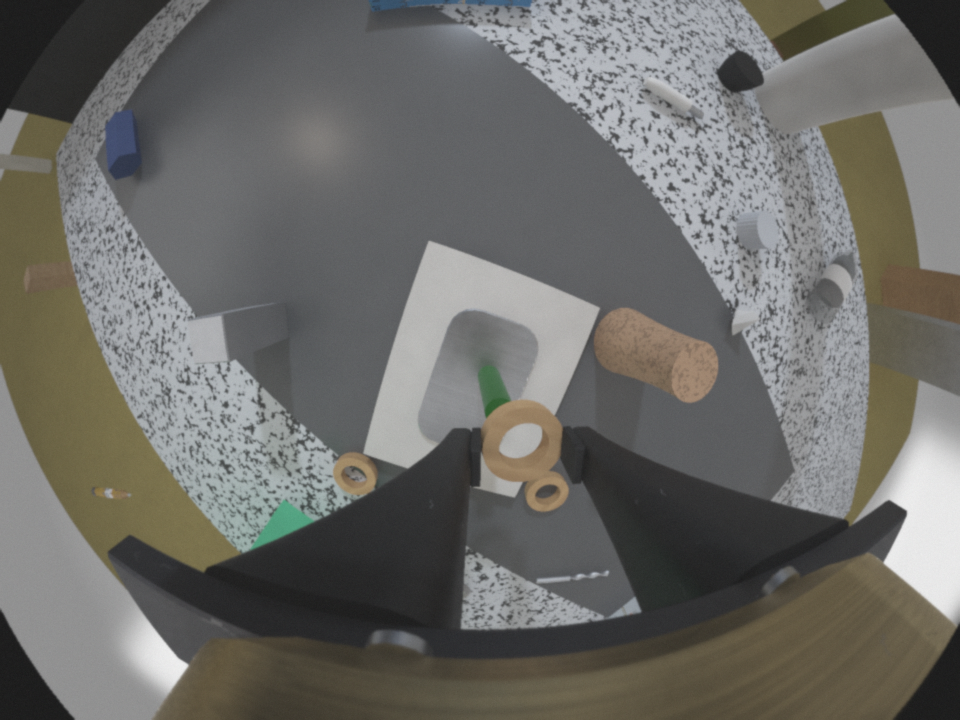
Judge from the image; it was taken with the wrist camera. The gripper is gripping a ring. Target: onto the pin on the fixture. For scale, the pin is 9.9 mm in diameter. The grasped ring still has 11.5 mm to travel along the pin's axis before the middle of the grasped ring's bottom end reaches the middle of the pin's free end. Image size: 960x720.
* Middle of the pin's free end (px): (499, 412)
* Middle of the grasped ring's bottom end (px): (518, 436)
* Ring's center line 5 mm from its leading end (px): (523, 444)
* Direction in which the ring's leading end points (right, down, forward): [-0.16, -0.25, 0.96]
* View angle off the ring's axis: 31°
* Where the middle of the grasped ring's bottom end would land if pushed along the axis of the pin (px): (513, 421)
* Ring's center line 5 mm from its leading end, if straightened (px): (521, 444)
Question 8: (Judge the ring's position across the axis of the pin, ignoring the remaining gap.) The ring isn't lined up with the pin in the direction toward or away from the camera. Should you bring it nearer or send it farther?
Nearer
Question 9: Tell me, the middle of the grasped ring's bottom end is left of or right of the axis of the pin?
Right
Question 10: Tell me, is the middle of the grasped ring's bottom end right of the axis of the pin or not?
Yes
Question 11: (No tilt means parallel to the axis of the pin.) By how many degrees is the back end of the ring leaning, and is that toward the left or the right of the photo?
5°, toward the right.
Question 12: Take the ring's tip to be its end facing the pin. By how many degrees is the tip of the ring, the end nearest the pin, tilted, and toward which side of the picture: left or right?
5° to the left
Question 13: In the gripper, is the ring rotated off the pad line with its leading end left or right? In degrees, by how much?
9° left
